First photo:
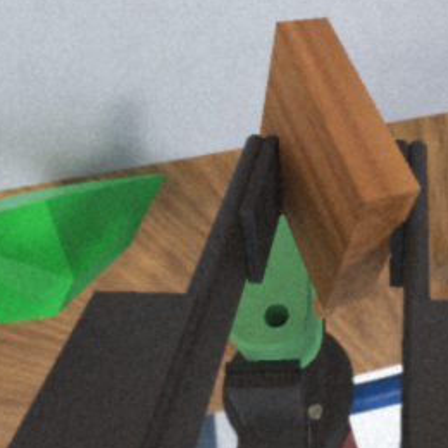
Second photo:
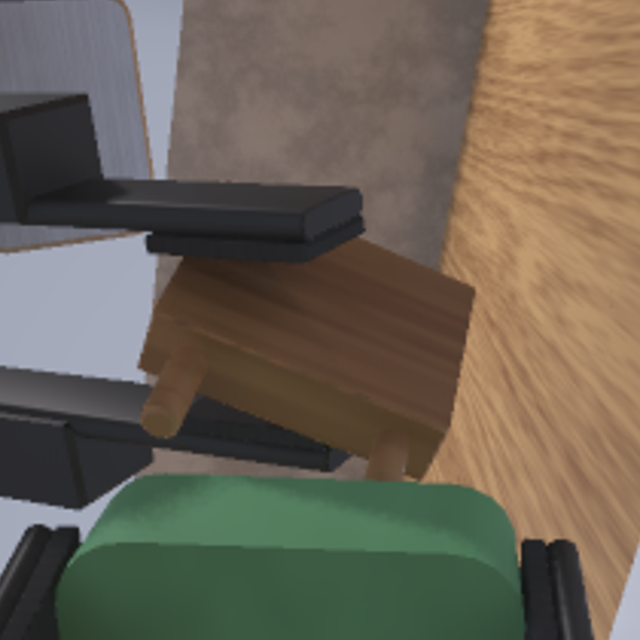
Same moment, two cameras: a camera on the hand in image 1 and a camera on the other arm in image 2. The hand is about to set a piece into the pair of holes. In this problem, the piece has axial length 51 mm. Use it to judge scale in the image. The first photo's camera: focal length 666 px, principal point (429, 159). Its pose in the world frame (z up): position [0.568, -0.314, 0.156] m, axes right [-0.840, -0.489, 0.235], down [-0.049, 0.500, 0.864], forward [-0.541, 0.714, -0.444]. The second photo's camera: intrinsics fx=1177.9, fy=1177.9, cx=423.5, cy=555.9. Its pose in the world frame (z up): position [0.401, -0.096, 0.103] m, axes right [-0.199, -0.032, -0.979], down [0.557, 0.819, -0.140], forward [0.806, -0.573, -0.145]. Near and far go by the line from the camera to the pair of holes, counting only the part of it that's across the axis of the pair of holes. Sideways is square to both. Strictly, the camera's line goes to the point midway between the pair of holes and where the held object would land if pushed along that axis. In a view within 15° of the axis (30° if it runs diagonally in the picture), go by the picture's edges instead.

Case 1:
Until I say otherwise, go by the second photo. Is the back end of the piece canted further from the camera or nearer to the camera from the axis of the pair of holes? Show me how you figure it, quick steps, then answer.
Tip at (268, 468)
50 mm back along its center line: (342, 262)
If it were straight, that would be at (313, 348)
The difference has a component of 94.8 px nearer to the camera
At about 6.38 px/mm, that's 94.8 / 6.38 = 14.9 mm
Its back end leans asin(14.9 / 50) = 17° that way, so its tip points further from the camera
Answer: nearer
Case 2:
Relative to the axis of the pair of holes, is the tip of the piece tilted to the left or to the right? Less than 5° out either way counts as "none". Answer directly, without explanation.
none
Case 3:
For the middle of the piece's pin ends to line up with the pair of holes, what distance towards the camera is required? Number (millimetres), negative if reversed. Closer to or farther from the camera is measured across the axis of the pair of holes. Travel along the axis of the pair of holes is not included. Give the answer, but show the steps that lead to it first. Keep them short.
The second photo: tip at (268, 468), pair of holes at (282, 533)
The first photo: tip at (300, 254), pair of holes at (279, 257)
Let g be the gap along the axis, d the offset away from the second photo's camera, and s the offset to the right in the second photo
s ≈ -4.0 mm
In the second photo it looks 7.0 mm out along the axis: 0.44 g - 0.9 d - 0.03 s = 7.0
In the first photo it looks 4.5 mm across the axis (right is positive): -1.0 d + 0.08 s = 4.5
Solving: g = 5.8 mm, d = -4.8 mm
Answer: -4.8
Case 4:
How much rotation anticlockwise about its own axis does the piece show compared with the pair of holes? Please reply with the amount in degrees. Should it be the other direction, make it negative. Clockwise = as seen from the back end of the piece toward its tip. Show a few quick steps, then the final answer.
Across its tip, its midline runs from (138, 417) to (393, 516)
Matched to the pair of holes, that would run from (137, 456) to (402, 479)
So it's rolled about 22° anticlockwise
Answer: 22
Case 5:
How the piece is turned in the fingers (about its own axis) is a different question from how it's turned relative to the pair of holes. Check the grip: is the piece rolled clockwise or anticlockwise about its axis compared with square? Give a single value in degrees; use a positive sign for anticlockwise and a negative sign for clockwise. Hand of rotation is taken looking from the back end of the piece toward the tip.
27
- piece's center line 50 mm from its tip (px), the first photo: (343, 100)
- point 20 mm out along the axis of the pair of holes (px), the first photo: (261, 216)
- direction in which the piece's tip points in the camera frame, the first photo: [-0.28, 0.61, 0.74]
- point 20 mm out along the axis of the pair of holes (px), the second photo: (302, 469)
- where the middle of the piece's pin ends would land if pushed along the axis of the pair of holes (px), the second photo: (261, 486)
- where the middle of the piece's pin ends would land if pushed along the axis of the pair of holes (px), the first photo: (304, 265)
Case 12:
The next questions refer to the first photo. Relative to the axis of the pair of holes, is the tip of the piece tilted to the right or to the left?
left
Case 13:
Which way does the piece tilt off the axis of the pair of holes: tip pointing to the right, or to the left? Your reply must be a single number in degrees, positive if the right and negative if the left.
-17
